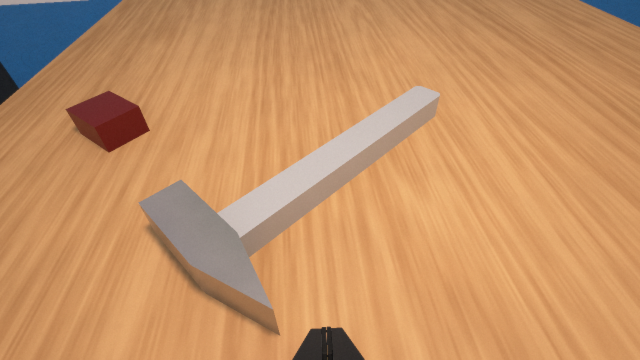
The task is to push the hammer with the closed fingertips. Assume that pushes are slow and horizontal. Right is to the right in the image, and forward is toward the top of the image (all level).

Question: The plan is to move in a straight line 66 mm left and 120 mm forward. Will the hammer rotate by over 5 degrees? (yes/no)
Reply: yes

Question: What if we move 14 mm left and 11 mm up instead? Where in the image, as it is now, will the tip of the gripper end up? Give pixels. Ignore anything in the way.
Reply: (297, 327)

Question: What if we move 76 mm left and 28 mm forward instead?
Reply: (191, 287)
